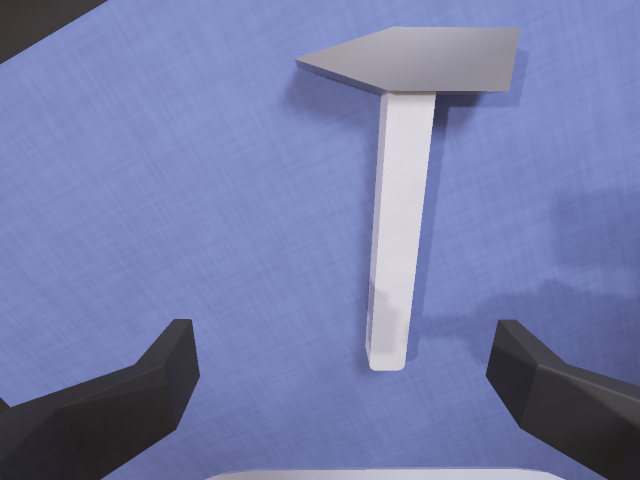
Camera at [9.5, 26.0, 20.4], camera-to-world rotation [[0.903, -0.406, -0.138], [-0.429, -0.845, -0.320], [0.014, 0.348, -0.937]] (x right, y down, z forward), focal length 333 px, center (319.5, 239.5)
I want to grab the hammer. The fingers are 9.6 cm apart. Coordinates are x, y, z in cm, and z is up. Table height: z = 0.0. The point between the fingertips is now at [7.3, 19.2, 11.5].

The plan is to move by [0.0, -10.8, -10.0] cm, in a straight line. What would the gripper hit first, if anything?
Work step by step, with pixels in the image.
Path of the gripper's tip: [344, 349] to [394, 368]
Height above the table: 11.5 cm to 1.5 cm
Nothing is in the way.
Answer: Nothing

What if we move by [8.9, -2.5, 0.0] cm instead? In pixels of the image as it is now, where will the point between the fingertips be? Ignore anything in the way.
[637, 306]

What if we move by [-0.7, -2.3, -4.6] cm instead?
[342, 326]

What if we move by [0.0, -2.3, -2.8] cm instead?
[361, 346]

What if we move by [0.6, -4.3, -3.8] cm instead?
[385, 359]

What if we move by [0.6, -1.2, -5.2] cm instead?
[357, 292]

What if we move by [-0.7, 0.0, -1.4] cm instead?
[324, 331]

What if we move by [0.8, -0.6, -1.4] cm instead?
[369, 329]
